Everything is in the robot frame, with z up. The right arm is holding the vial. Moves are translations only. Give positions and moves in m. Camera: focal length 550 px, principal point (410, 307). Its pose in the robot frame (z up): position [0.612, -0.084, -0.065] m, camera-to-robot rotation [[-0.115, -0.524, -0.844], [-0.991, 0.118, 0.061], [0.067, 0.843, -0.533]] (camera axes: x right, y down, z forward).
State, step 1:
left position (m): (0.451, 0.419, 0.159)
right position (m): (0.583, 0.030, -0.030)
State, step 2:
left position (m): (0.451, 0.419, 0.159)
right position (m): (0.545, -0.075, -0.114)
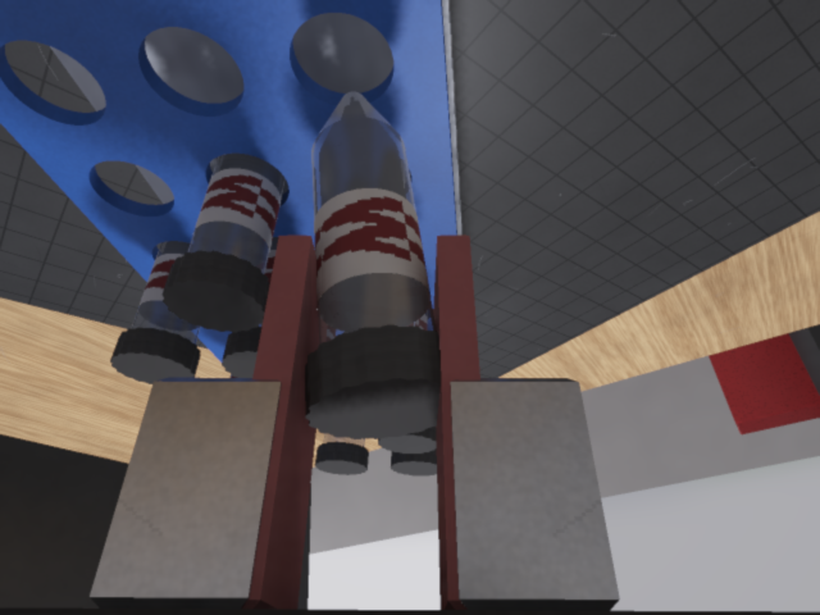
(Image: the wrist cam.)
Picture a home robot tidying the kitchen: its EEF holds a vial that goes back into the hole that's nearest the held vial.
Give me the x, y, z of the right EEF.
(0.545, -0.075, -0.114)

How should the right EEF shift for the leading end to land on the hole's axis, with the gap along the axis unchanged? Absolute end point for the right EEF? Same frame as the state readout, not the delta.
(0.549, -0.073, -0.114)
